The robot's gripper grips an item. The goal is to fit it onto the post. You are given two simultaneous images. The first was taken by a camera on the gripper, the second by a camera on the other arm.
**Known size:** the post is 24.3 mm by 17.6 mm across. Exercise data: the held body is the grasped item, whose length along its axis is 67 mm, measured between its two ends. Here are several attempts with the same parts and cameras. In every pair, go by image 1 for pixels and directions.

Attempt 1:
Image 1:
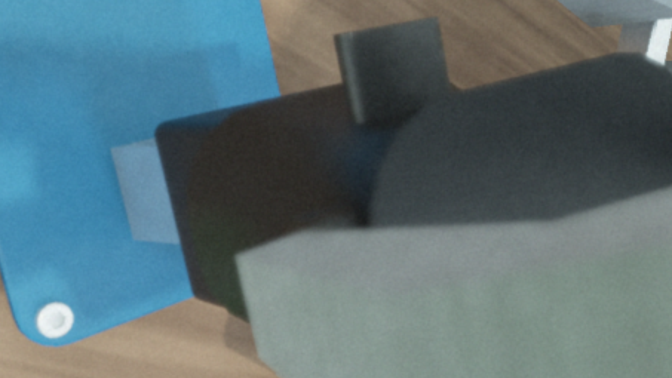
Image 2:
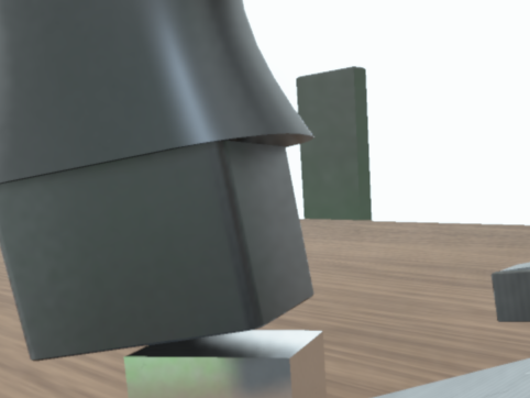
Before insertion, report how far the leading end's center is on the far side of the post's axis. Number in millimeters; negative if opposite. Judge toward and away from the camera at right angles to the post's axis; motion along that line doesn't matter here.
-7
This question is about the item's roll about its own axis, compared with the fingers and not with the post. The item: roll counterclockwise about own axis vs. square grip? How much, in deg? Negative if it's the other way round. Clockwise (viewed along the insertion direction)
0
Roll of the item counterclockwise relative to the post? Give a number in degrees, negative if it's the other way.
0

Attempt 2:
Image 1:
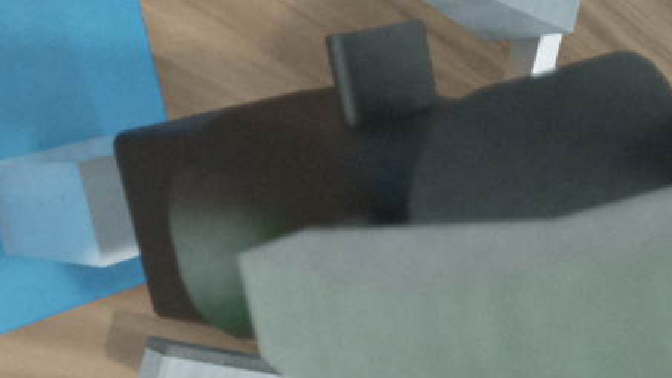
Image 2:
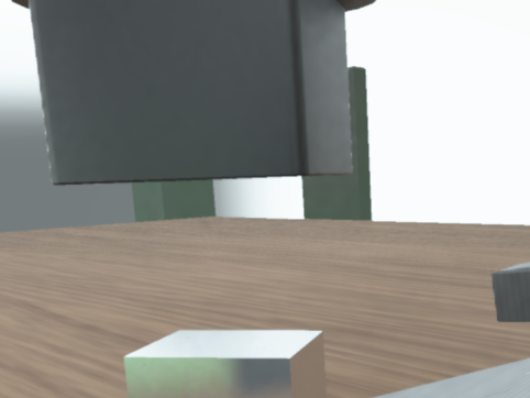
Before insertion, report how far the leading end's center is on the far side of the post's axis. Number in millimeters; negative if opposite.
0
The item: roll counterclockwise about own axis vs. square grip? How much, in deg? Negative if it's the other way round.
0
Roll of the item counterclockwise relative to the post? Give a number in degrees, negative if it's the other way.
0

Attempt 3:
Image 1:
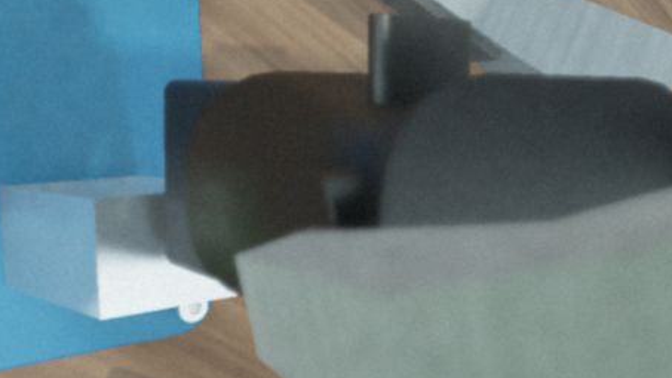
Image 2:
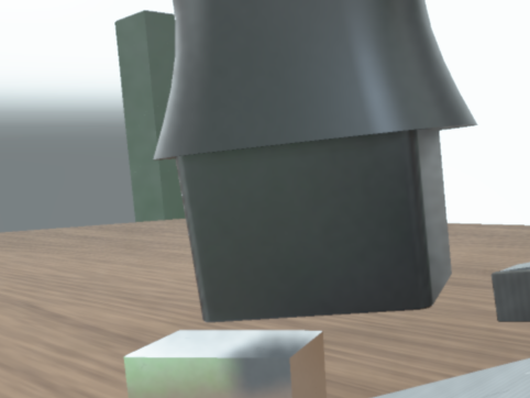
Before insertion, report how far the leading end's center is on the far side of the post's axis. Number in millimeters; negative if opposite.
11
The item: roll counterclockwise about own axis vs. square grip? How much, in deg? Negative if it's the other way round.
-11
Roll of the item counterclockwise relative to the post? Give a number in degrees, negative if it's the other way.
-1

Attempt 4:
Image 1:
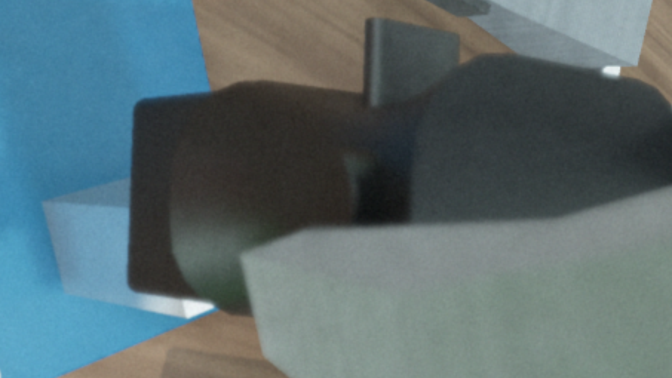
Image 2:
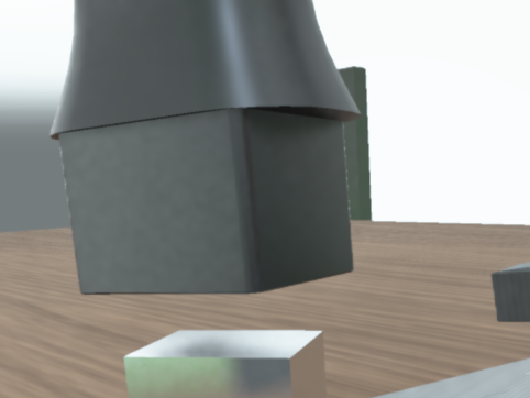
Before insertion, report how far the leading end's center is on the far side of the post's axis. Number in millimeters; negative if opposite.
-7
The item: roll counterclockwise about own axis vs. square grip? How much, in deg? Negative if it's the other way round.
-17
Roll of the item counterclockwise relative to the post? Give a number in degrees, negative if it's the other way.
-17

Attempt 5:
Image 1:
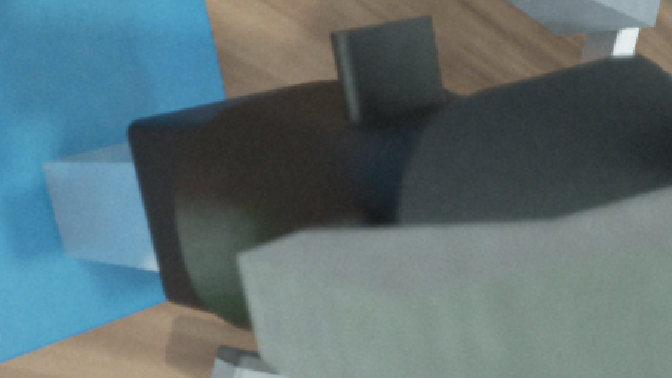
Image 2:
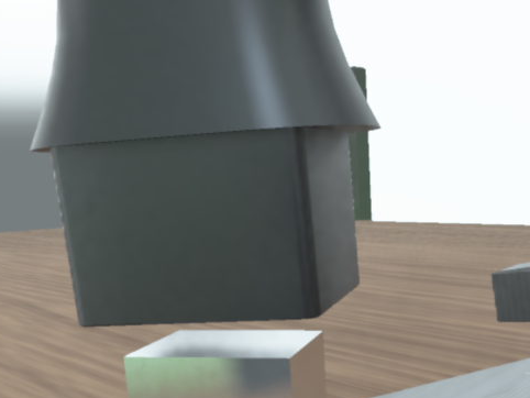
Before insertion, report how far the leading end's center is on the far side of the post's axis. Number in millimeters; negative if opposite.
-1
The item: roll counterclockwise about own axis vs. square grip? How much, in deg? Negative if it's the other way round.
0
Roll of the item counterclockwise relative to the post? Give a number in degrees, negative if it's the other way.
0
